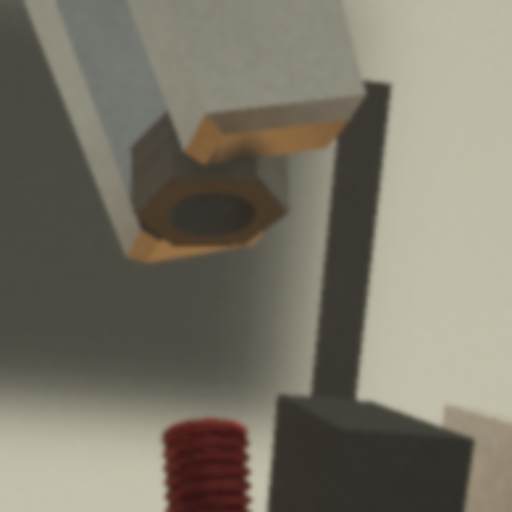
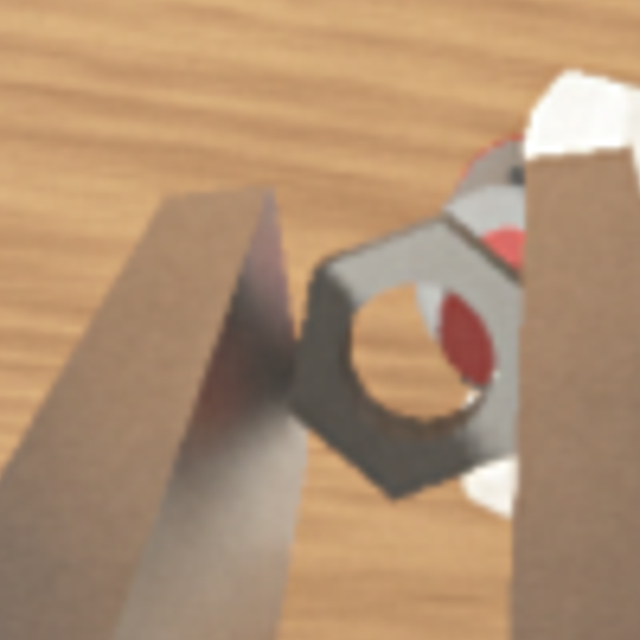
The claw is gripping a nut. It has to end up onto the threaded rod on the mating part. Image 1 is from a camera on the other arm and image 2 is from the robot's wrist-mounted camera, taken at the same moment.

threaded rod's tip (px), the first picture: (205, 431)
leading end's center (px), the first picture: (211, 215)
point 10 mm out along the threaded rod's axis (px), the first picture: (200, 323)
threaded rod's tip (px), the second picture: (496, 326)
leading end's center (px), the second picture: (425, 342)
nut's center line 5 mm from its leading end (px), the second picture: (419, 356)
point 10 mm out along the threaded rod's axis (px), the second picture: (489, 351)
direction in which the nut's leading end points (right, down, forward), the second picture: [0.00, 0.08, 1.00]
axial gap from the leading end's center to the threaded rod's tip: 22.0 mm
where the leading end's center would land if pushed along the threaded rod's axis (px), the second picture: (449, 290)
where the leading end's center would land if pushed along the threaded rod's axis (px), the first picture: (222, 442)
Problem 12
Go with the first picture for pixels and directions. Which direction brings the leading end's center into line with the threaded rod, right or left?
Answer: left
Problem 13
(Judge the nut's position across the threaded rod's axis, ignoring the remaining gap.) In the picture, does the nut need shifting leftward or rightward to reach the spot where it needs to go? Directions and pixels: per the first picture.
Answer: It needs shifting leftward.
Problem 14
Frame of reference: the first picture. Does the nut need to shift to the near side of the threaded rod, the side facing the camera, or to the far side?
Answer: near
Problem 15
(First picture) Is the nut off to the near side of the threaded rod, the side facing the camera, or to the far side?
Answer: far
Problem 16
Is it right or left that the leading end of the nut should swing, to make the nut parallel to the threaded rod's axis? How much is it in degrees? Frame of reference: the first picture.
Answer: 0.2° right
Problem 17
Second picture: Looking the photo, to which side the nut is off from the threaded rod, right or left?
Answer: Left
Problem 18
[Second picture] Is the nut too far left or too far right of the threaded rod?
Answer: left
